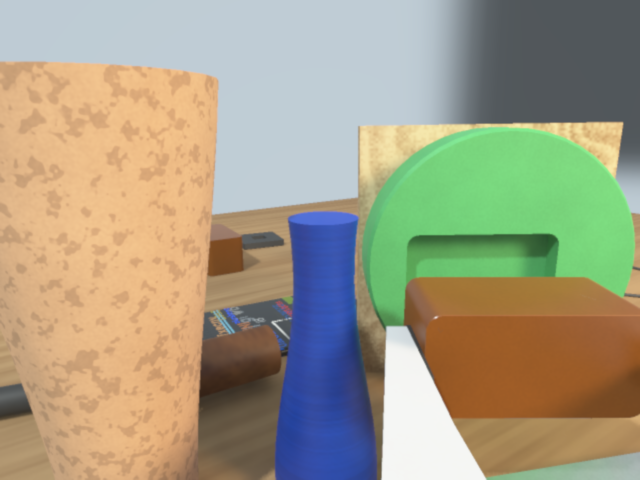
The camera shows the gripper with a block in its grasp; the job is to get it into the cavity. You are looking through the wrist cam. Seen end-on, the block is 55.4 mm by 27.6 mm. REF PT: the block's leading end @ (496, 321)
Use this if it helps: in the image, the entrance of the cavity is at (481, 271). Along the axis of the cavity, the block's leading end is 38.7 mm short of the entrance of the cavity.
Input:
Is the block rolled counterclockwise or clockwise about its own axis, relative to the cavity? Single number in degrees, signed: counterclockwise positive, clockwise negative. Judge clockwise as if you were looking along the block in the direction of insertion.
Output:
-1
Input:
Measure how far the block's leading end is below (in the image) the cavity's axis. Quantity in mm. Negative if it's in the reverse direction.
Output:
3.1
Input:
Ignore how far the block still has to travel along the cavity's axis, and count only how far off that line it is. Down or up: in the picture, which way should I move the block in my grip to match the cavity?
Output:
up
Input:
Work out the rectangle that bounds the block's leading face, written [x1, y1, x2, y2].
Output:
[401, 276, 596, 363]
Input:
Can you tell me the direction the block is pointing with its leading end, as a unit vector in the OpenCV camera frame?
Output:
[0.00, -0.25, 0.97]
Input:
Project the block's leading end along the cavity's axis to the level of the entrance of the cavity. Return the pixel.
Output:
(458, 278)
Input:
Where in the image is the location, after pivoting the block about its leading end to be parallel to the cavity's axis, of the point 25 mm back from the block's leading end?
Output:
(534, 362)
